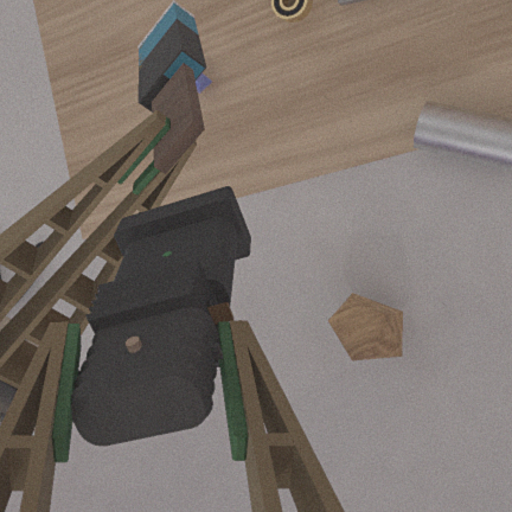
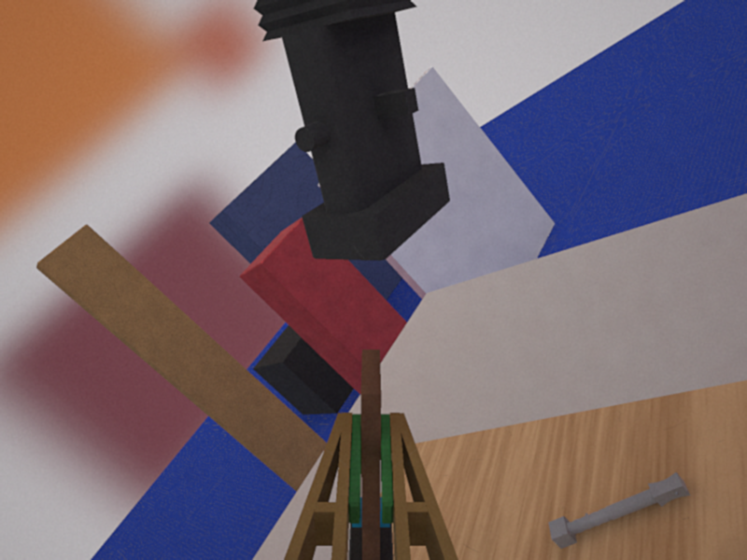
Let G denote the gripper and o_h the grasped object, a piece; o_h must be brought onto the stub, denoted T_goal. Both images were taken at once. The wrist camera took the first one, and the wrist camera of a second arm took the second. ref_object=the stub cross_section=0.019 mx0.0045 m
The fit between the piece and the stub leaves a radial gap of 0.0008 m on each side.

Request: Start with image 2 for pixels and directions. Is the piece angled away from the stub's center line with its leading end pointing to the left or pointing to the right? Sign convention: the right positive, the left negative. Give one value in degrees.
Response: 12.0

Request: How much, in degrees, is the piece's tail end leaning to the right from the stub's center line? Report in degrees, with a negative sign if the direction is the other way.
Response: -12.0

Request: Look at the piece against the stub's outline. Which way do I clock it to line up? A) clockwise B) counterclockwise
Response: B

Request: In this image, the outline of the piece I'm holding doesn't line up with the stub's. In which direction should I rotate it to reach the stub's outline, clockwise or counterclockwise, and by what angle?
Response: Counterclockwise, 30.0°.

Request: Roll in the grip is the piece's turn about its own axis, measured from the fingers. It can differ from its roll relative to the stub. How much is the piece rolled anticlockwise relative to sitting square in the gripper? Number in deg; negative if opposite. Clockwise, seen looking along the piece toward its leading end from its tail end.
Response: 21.9

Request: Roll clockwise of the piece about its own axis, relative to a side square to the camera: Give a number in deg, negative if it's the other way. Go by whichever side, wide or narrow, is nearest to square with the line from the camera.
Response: 32.4

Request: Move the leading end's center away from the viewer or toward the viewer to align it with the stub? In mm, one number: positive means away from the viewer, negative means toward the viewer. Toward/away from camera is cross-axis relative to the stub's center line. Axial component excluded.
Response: 4.2

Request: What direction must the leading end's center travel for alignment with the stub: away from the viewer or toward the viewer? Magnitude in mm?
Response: Away, 4.2 mm
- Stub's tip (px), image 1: (179, 148)
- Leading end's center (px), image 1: (185, 229)
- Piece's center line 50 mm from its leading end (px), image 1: (154, 345)
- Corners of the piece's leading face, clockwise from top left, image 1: (119, 218), (230, 184), (252, 240), (142, 270)
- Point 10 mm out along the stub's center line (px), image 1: (180, 163)
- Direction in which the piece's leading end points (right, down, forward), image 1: [0.17, -0.35, 0.92]
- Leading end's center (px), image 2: (386, 228)
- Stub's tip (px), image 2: (371, 370)
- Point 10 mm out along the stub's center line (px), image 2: (371, 333)
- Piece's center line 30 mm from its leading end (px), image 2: (353, 71)
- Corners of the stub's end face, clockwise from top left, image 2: (362, 349), (380, 349), (381, 394), (360, 394)
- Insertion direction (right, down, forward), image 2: [0.00, 0.92, 0.40]
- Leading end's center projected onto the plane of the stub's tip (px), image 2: (384, 380)
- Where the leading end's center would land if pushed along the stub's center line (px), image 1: (178, 163)

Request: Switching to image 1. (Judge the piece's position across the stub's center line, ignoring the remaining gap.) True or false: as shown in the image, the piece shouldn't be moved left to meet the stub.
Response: True
